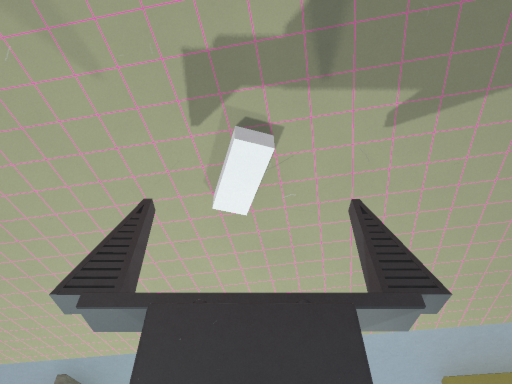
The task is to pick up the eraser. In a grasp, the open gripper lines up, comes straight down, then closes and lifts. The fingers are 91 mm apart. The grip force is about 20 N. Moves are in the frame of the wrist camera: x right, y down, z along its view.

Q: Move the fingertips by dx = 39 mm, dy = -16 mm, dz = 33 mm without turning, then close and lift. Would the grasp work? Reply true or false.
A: false

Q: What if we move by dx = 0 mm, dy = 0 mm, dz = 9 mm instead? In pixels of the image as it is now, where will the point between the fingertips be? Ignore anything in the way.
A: (252, 203)

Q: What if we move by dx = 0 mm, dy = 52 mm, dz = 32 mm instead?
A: (252, 295)

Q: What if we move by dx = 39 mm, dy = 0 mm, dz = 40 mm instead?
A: (319, 202)

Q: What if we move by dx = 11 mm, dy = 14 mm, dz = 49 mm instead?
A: (270, 225)
